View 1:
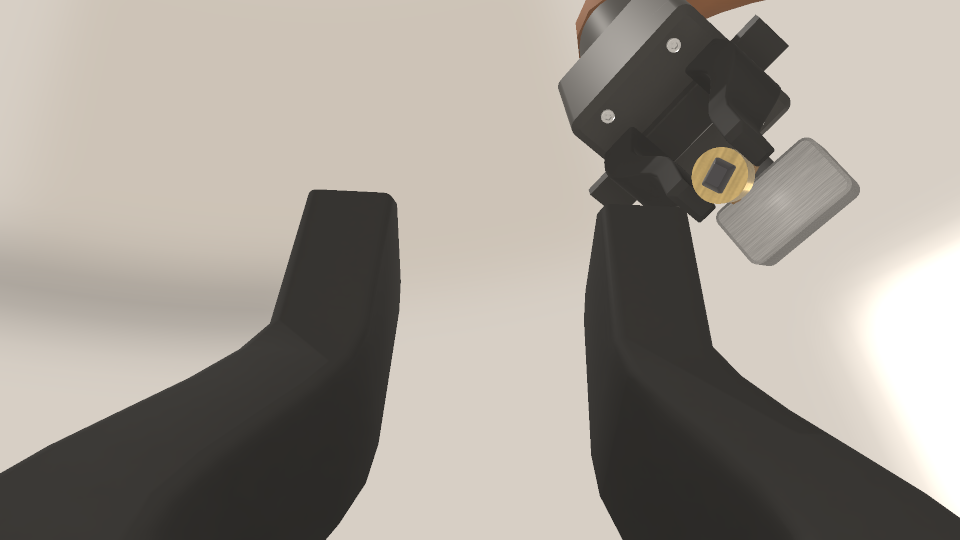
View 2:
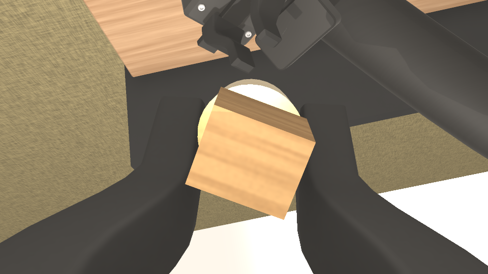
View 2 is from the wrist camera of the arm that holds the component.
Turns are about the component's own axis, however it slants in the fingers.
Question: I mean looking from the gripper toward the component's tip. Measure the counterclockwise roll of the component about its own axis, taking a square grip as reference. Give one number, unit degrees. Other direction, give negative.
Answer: -18
